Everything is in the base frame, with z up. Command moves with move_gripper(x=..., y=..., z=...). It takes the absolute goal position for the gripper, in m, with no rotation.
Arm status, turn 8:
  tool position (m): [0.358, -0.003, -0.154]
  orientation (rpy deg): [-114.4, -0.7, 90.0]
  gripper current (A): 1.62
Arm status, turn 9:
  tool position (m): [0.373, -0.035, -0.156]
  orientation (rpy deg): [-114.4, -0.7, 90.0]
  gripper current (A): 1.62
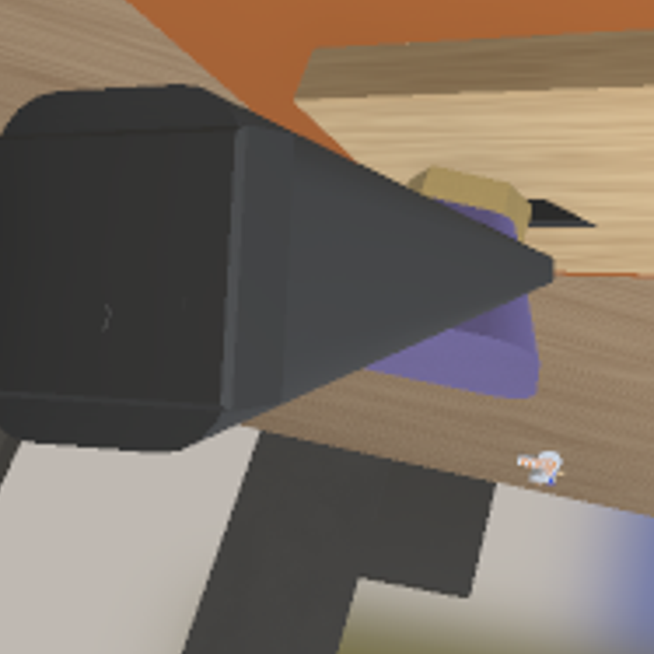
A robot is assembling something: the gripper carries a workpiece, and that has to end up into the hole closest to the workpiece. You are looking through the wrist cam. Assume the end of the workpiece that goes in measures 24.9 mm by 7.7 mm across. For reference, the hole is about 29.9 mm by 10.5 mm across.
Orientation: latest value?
[-114.4, -0.7, 90.0]
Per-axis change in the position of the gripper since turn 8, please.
[0.015, -0.032, -0.002]
